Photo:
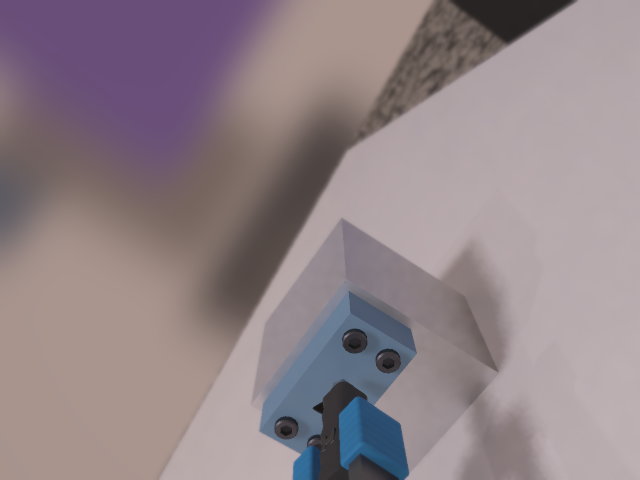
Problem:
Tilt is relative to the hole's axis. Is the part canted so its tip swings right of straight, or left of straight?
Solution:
Right
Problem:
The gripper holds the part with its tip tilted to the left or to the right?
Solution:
The tip is tilted to the right.
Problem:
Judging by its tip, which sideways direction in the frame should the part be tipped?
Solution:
Left
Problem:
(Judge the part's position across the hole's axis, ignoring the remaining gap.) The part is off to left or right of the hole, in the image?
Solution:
Right
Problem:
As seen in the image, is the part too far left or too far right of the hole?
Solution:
Too far right
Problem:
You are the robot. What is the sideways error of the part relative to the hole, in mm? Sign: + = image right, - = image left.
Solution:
+5 mm
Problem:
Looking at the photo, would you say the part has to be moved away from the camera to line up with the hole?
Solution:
Yes
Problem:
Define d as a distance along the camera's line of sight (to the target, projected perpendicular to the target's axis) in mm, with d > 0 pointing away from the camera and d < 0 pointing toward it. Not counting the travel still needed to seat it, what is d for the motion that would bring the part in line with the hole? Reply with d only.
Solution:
9
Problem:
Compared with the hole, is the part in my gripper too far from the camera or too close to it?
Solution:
It's too close to the camera.
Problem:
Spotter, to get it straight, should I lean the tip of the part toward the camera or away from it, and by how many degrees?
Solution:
Away from the camera, 2.5°
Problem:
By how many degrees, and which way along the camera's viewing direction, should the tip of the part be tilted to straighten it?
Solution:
2.5° away from the camera
